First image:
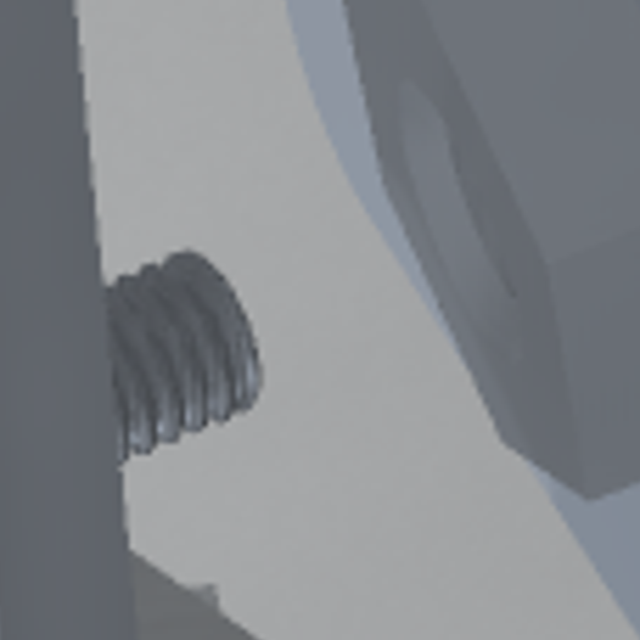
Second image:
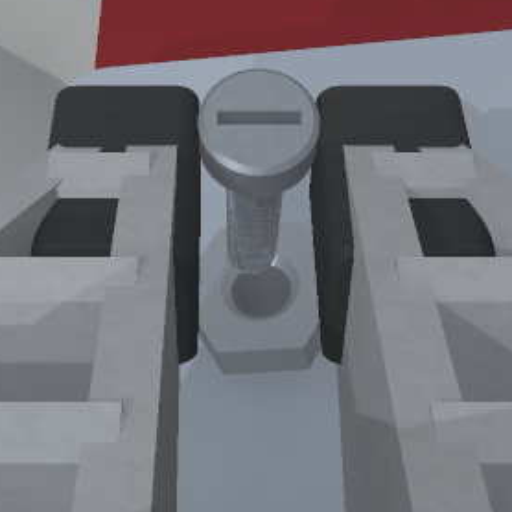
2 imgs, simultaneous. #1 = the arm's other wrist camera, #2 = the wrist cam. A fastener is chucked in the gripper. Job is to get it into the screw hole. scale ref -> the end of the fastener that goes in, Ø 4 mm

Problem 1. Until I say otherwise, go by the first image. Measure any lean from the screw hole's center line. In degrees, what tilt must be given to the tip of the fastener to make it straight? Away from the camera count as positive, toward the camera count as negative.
-13.9°
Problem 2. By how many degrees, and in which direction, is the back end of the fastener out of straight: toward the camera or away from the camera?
13.9°, toward the camera
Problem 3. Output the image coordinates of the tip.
(218, 329)
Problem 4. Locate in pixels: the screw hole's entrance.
(457, 222)
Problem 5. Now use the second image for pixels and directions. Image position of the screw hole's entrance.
(259, 285)
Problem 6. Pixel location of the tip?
(251, 252)
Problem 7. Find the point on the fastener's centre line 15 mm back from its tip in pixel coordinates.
(256, 168)
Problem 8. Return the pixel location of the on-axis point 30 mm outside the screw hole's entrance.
(199, 39)
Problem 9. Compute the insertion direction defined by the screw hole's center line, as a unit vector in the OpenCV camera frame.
[0.15, 0.57, 0.81]
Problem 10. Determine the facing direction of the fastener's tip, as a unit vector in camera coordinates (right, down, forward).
[0.00, 0.41, 0.91]
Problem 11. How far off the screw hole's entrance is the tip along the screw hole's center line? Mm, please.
5.7 mm
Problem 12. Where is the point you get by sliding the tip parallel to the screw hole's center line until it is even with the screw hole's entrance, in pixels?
(260, 288)
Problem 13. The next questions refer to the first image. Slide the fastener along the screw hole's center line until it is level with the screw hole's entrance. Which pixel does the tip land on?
(463, 230)
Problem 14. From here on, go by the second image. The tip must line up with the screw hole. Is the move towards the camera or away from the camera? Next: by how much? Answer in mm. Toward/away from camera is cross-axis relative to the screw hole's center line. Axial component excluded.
0.3 mm away
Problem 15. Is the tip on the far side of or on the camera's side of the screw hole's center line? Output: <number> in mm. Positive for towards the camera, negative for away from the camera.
+0.3
